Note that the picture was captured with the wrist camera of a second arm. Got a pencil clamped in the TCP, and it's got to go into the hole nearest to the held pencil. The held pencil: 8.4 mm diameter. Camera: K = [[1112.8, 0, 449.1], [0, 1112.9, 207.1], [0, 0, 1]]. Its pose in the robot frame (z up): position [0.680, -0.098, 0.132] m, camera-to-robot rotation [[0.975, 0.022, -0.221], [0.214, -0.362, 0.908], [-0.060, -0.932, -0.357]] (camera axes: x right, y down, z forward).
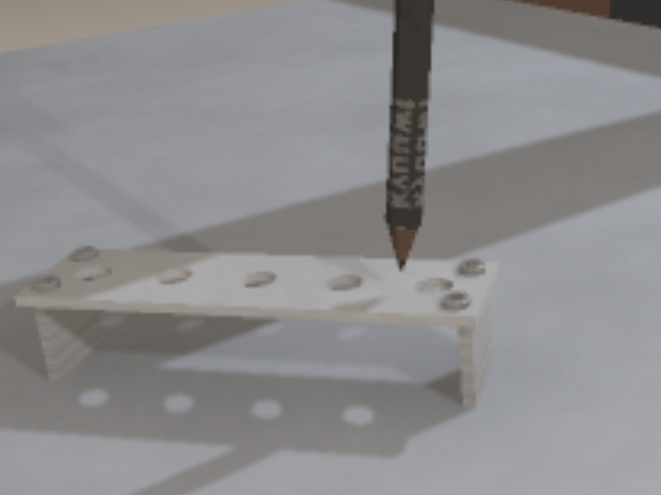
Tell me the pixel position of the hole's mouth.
(433, 286)
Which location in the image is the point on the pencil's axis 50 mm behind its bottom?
(412, 51)
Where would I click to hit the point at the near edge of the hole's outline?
(434, 294)
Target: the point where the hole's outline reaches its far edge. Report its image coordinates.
(432, 278)
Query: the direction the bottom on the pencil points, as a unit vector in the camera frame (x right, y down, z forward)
[-0.06, 0.94, 0.33]
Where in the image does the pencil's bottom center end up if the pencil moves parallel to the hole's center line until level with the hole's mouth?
(402, 291)
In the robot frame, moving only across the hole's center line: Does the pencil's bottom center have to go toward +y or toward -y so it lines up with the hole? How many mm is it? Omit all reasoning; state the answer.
+y, 3 mm
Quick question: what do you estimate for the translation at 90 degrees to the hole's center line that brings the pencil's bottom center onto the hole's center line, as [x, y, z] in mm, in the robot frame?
[6.5, 3.2, 0.0]
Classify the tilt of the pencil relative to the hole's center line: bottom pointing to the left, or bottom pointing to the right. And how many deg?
Left, 7 degrees
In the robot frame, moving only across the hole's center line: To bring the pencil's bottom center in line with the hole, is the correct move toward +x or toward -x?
+x
